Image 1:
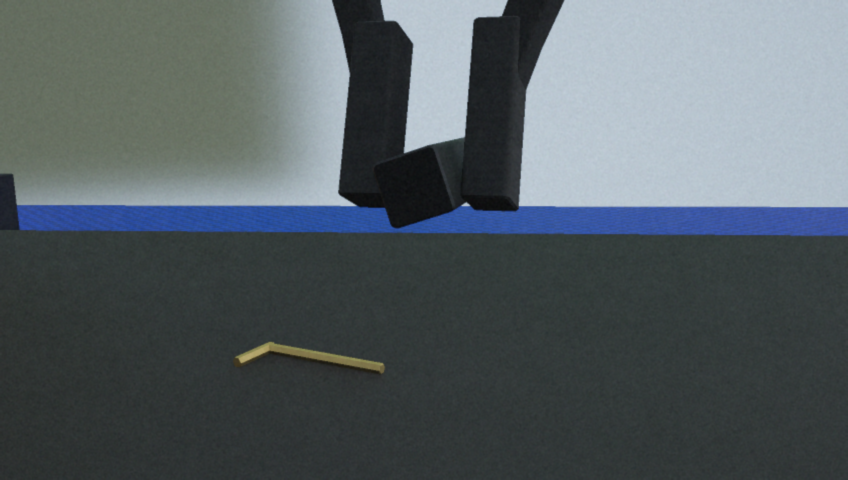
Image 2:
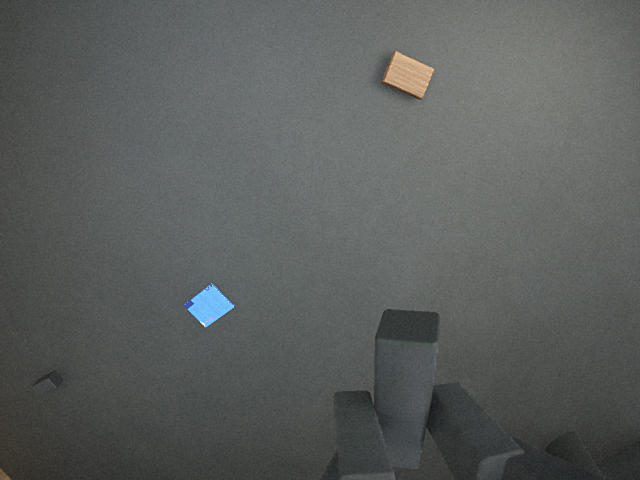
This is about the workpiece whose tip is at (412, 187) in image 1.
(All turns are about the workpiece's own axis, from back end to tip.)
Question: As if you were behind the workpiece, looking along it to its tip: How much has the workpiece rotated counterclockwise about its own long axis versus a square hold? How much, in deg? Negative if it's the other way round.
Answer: -18
